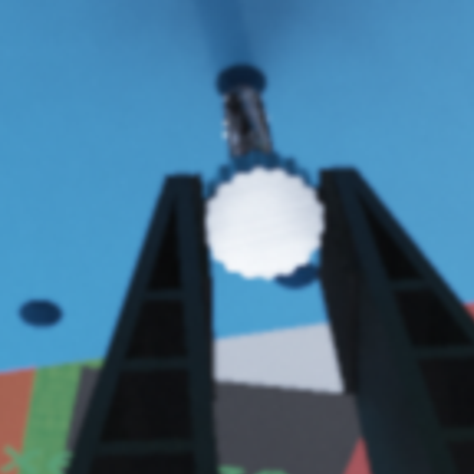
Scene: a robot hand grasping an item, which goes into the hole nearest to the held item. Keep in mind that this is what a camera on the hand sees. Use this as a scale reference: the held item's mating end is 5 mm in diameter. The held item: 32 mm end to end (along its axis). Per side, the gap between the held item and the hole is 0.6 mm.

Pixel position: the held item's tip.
[243, 105]
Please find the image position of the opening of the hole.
[241, 83]
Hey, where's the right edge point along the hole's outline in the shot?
[267, 82]
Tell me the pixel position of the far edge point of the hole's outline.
[241, 102]
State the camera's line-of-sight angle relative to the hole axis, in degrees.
43 degrees
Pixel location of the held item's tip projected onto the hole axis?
[241, 89]
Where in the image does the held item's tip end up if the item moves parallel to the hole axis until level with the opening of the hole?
[243, 99]
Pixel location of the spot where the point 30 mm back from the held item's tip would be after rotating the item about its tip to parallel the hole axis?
[250, 303]
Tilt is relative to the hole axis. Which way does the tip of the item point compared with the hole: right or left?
Left
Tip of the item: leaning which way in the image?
Left
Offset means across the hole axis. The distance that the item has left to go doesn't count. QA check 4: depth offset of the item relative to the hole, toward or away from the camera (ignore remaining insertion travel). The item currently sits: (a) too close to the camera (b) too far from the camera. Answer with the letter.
b
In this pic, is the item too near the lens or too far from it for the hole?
Too far
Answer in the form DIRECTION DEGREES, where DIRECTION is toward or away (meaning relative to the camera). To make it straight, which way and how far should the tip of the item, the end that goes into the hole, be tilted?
toward 22
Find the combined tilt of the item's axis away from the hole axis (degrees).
22 degrees
